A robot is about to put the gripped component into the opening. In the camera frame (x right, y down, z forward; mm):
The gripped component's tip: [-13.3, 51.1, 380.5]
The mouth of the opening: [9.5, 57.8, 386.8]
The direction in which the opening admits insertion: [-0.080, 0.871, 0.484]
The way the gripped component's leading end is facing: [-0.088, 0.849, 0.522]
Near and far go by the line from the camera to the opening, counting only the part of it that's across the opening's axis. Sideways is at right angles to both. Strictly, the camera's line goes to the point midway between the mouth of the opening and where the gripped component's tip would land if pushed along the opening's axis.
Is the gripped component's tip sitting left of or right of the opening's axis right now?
left
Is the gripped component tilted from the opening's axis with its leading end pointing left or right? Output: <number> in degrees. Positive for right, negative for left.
-0.6
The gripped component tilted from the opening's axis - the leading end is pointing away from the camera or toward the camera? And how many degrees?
2.5 deg away
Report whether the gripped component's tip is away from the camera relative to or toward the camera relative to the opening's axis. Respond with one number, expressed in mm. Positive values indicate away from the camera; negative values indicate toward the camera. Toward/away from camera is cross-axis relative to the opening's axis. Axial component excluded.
-3.6
